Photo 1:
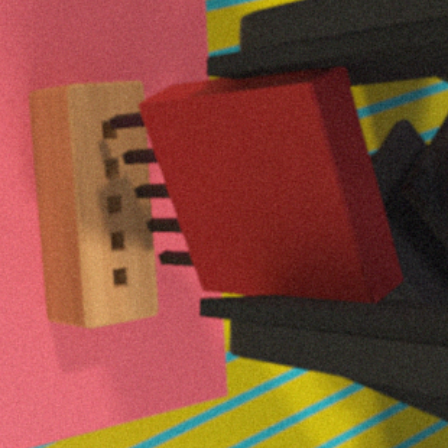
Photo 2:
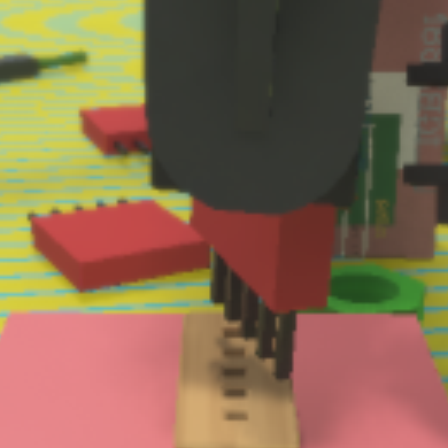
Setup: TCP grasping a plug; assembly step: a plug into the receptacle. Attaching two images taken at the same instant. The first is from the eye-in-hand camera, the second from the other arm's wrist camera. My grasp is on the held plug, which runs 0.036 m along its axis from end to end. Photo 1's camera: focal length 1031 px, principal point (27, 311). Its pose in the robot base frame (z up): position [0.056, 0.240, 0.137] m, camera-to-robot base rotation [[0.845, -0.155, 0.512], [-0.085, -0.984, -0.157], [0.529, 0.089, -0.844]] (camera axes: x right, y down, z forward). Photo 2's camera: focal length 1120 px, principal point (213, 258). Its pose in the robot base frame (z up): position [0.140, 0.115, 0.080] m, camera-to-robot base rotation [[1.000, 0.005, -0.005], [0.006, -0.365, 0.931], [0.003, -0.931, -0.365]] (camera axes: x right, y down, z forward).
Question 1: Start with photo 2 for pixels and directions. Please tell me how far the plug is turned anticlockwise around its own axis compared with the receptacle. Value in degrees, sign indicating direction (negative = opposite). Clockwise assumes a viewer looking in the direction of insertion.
20
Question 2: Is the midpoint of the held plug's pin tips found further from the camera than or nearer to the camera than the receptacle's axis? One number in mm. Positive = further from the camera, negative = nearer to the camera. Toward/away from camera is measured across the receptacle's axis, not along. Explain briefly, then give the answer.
Photo 2: tip at (247, 337), receptacle at (235, 370)
Photo 1: tip at (139, 191), receptacle at (116, 204)
Let g be the gap along the axis, d the offset away from photo 2's camera, and s the offset to the right in photo 2
s ≈ 1.4 mm
In photo 2 it looks 3.9 mm out along the axis: 0.89 g + 0.46 d = 3.9
In photo 1 it looks -1.8 mm across the axis (down is positive): -1.0 d - 0.08 s = -1.8
Solving: g = 3.5 mm, d = 1.7 mm
So: 1.7
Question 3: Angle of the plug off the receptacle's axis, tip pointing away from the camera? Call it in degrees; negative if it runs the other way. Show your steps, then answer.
If it were straight, the plug would be seen about 65° from end-on
It's seen about 65° from end-on
Its back end leans 65 - 65 = 0°
So: 0
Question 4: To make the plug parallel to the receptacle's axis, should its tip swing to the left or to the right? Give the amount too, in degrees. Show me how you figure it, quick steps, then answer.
Tip at (247, 337)
10 mm back along its center line: (253, 256)
If it were straight, that would be at (249, 256)
The difference has a component of 4.2 px to the right
At about 8.88 px/mm, that's 4.2 / 8.88 = 0.5 mm
Its back end leans asin(0.5 / 10) = 3° that way, so its tip points to the left
So: 3° right
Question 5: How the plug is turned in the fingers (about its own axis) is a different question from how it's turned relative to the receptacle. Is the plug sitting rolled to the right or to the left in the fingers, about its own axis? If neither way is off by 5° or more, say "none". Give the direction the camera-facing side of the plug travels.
Right
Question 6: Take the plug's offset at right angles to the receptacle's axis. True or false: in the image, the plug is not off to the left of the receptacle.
True
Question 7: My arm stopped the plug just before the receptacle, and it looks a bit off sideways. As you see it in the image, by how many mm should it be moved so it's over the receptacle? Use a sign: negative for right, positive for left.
+1.4 mm
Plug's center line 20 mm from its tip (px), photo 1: (248, 189)
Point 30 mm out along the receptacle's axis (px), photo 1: (273, 205)
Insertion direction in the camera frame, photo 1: [-0.53, -0.09, 0.84]
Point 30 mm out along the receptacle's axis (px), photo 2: (238, 117)
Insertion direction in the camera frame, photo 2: [0.00, 0.93, 0.37]
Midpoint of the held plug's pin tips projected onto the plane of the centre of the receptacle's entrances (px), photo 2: (247, 364)
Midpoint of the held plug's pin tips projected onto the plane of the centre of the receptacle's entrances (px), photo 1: (123, 191)
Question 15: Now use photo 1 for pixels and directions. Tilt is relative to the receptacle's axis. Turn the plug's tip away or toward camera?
away
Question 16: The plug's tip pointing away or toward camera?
toward
